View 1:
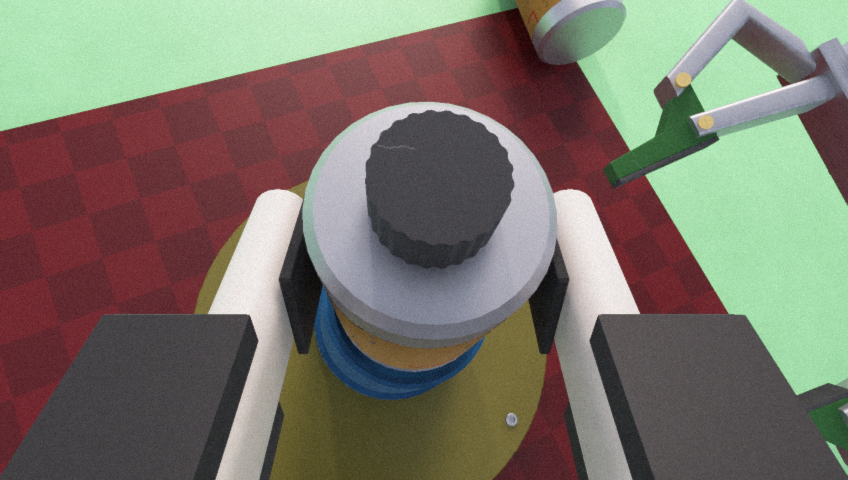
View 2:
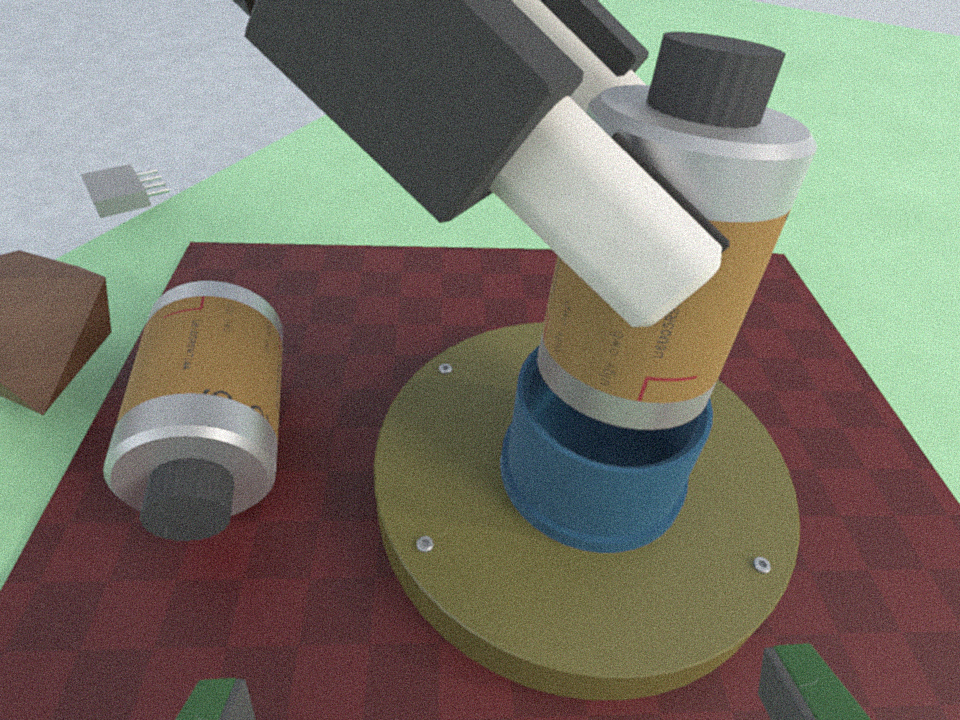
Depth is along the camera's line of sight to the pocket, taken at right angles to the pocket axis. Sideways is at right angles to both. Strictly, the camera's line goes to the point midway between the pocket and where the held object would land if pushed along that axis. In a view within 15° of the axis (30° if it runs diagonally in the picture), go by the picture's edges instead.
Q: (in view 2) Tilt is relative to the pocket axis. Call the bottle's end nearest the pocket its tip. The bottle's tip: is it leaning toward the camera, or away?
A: toward
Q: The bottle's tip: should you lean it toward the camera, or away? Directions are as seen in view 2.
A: away
